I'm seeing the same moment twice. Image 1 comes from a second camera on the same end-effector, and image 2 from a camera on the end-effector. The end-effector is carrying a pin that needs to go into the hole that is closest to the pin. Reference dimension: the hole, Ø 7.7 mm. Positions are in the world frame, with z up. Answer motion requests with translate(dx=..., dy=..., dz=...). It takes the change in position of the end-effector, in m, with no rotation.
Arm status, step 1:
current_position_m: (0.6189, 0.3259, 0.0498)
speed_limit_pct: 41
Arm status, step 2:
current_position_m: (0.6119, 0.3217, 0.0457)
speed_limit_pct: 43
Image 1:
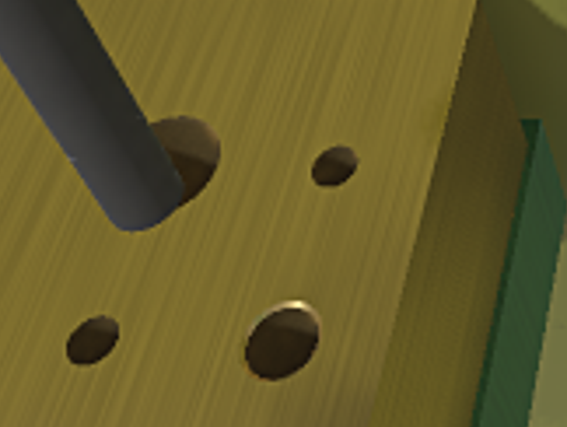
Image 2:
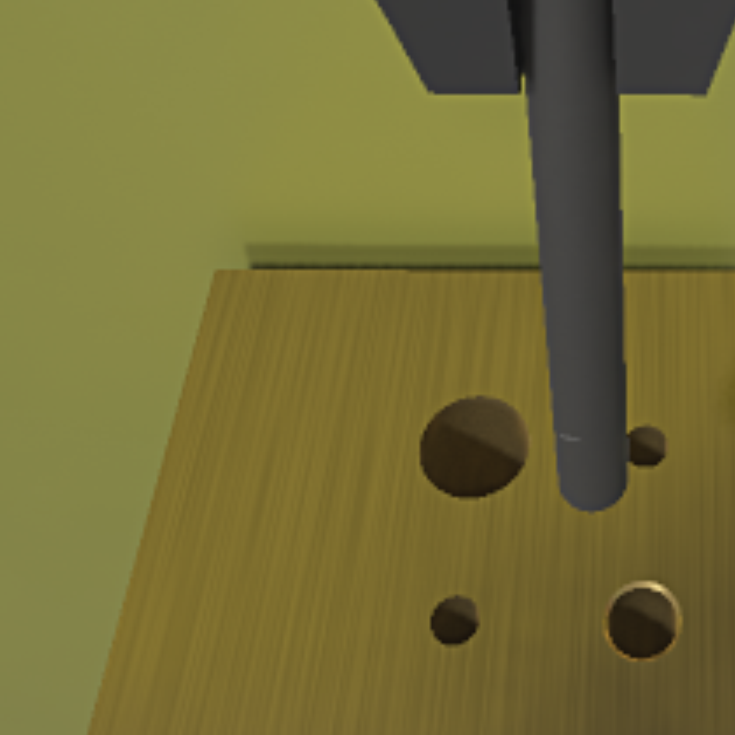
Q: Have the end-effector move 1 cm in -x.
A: translate(dx=-0.0100, dy=0.0000, dz=0.0000)
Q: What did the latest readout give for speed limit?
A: 43%
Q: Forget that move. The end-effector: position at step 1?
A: (0.6189, 0.3259, 0.0498)
